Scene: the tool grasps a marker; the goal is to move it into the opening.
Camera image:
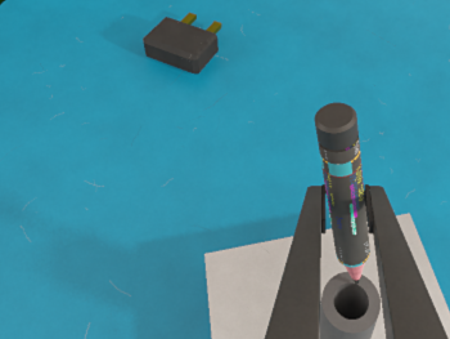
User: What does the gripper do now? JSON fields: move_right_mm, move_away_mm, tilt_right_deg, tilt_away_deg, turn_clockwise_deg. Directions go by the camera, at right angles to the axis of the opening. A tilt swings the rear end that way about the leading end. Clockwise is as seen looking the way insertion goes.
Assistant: {"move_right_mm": -0.4, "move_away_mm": -6.7, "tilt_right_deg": 12, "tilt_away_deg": -2, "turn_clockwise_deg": 0}
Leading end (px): x=356, y=282
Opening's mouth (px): x=351, y=300
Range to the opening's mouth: 22.9 cm
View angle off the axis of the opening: 24 degrees
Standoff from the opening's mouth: 1.3 mm
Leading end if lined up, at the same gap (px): x=351, y=299
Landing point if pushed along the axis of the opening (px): x=356, y=284
